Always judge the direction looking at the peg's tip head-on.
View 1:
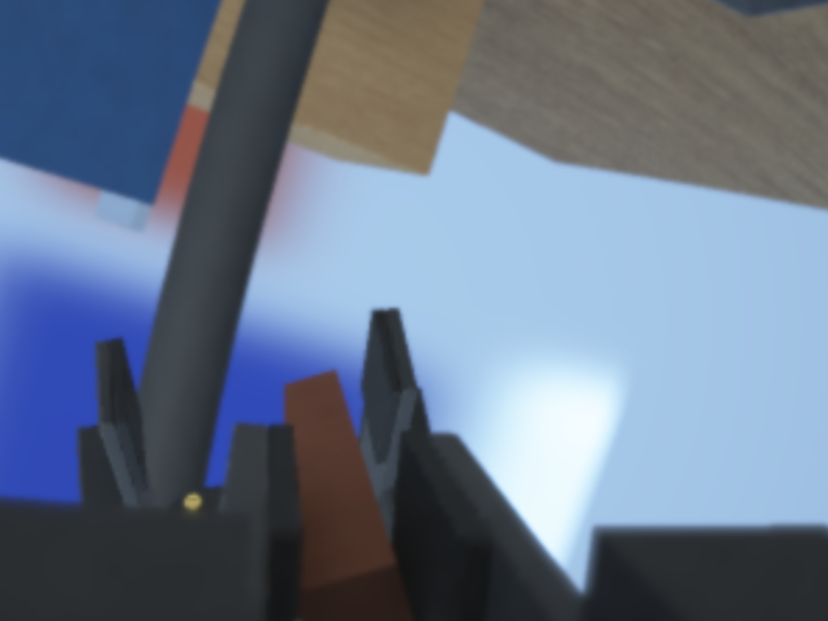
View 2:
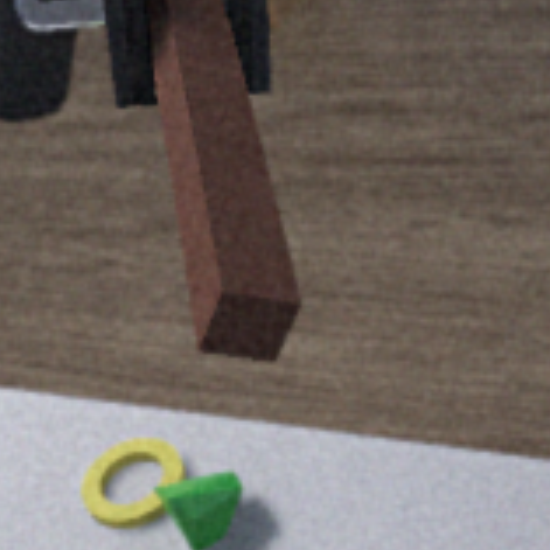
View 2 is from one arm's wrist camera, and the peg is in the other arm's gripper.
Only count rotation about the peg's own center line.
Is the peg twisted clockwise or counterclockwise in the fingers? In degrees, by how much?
Clockwise, 20 deg

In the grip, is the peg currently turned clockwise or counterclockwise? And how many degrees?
Clockwise, 20 deg
